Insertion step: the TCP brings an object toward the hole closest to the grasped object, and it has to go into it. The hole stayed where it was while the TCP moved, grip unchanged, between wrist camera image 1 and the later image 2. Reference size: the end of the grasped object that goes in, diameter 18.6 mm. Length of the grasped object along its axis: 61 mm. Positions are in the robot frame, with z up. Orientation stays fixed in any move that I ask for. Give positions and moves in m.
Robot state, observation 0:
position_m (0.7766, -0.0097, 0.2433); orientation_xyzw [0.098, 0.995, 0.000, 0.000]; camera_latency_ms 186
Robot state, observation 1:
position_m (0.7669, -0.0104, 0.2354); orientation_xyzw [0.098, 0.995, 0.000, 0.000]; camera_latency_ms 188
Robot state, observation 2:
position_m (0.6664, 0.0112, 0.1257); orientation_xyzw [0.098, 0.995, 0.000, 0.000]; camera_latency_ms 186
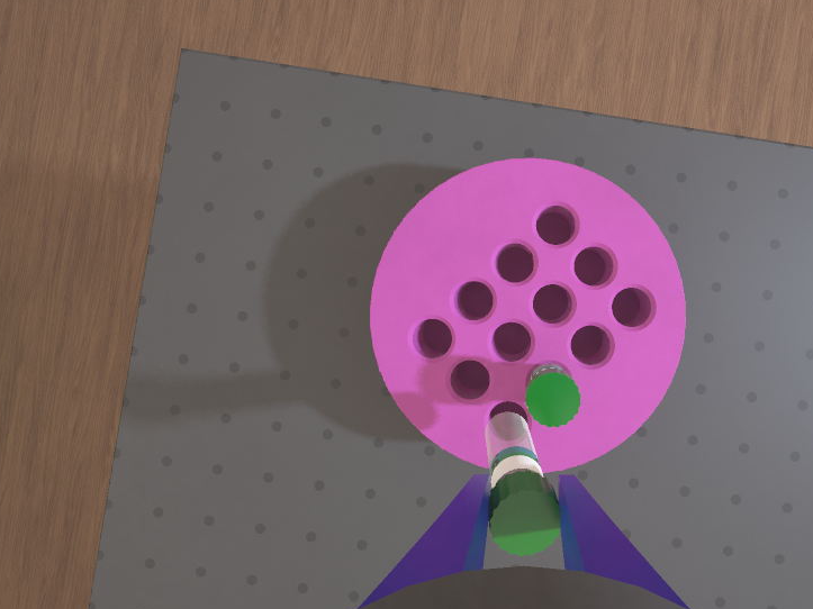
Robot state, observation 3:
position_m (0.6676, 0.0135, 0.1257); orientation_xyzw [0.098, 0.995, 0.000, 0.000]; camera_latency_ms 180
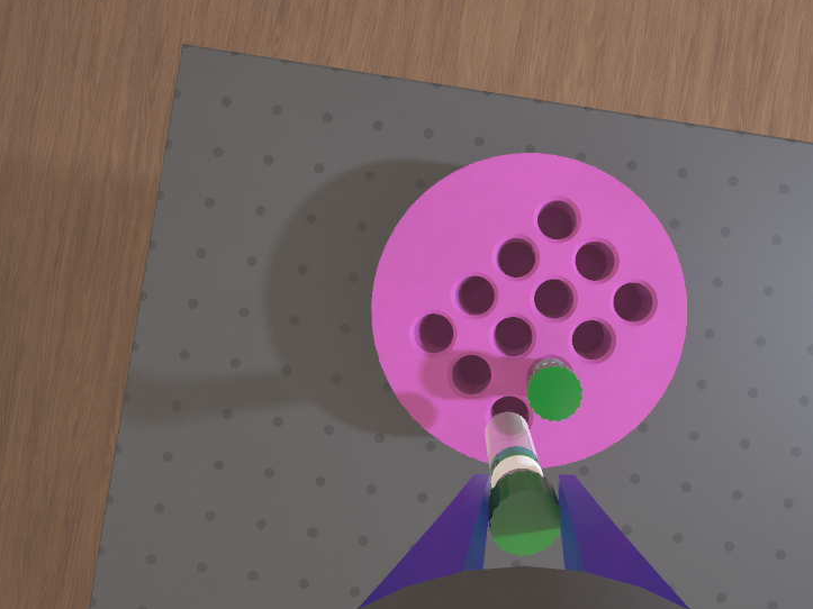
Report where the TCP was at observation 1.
(0.7669, -0.0104, 0.2354)
